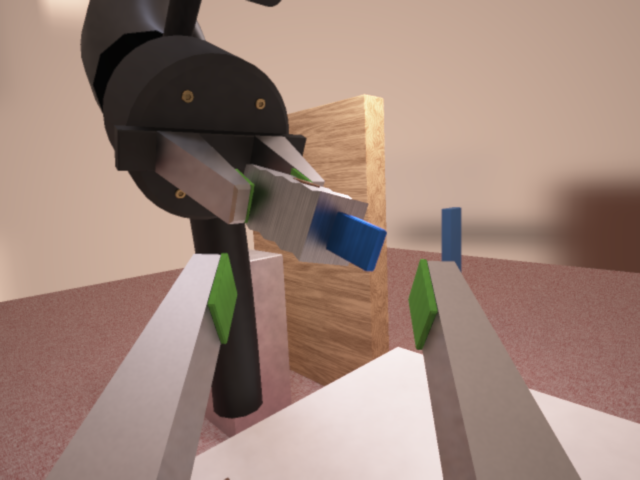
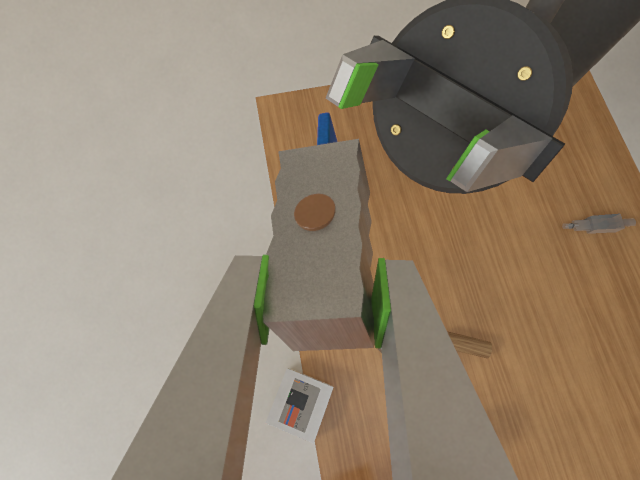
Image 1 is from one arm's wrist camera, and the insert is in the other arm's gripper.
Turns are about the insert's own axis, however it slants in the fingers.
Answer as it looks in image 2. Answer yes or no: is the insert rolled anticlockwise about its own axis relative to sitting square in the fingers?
Yes
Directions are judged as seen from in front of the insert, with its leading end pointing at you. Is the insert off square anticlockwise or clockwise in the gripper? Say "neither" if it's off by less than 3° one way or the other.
Clockwise
